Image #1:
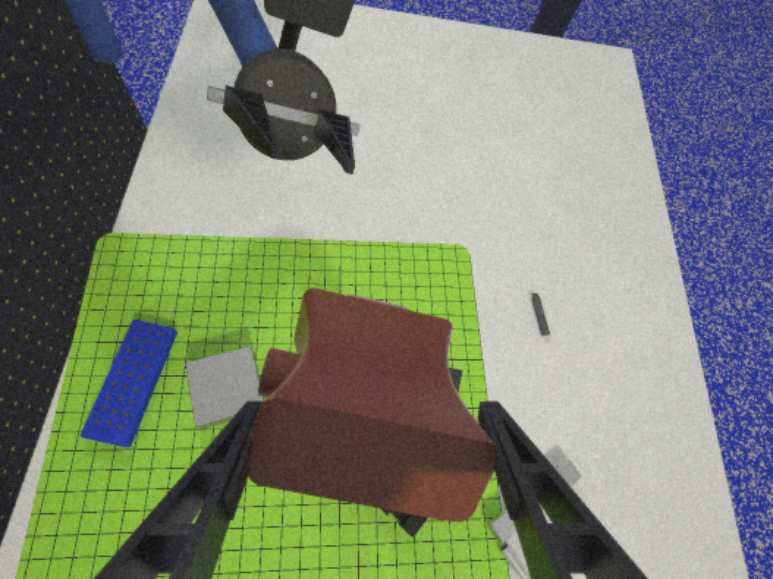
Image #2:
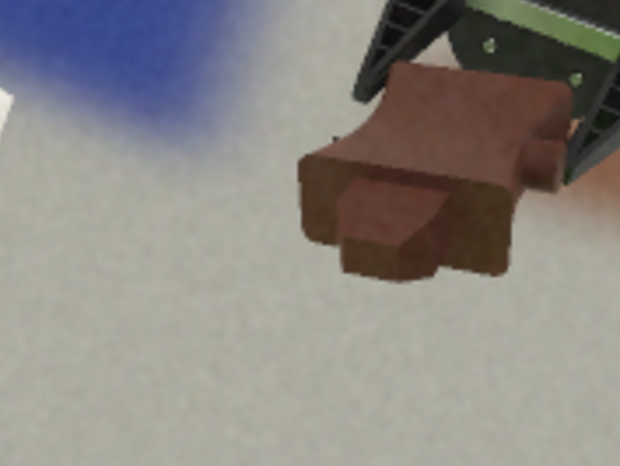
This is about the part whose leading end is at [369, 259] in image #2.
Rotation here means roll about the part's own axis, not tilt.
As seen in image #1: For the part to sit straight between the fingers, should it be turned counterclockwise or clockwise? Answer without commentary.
counterclockwise
